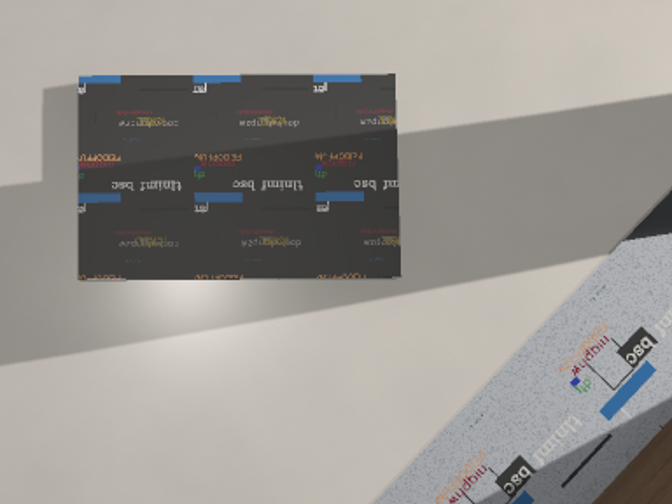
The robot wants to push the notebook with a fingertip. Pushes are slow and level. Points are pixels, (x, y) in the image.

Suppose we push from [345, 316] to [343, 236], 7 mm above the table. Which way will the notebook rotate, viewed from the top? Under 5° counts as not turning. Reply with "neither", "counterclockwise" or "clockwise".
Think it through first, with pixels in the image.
In the image, it goes mostly up.
The center of mass is at [236, 177].
The push's line passes right of the center of mass.
Pushing up, right of the center of mass, turns it counterclockwise.
Answer: counterclockwise
